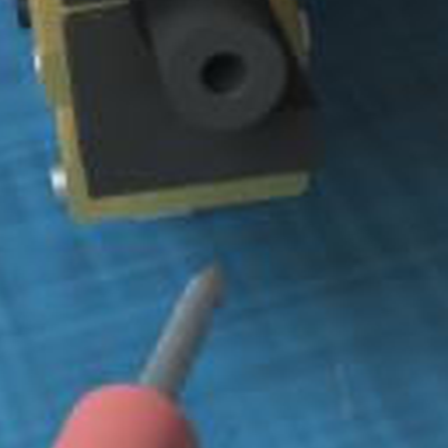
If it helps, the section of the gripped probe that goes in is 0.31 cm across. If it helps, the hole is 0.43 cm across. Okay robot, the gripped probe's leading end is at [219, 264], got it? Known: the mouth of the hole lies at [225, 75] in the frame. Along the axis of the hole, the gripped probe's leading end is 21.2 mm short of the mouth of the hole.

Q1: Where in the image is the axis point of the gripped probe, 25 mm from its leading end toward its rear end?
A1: [145, 420]
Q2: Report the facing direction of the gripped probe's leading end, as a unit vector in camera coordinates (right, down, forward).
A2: [0.39, -0.36, 0.85]
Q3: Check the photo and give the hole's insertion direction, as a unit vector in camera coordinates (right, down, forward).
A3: [0.05, -0.38, 0.92]
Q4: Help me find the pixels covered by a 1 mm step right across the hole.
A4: 10.9
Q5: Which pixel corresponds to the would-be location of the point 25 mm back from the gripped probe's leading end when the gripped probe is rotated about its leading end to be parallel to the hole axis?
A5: [266, 433]
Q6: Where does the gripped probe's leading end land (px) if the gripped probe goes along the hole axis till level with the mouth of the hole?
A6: [188, 155]
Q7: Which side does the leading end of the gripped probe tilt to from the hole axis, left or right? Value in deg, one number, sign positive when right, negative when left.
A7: 19
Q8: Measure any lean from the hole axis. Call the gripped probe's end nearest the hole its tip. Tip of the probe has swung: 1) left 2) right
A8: 2
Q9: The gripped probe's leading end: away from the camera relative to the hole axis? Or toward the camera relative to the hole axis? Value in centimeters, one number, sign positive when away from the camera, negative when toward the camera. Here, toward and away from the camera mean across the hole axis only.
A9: 0.7
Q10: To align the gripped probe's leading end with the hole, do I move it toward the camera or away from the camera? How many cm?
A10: Toward, 0.7 cm
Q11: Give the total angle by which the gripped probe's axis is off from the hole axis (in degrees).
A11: 20°
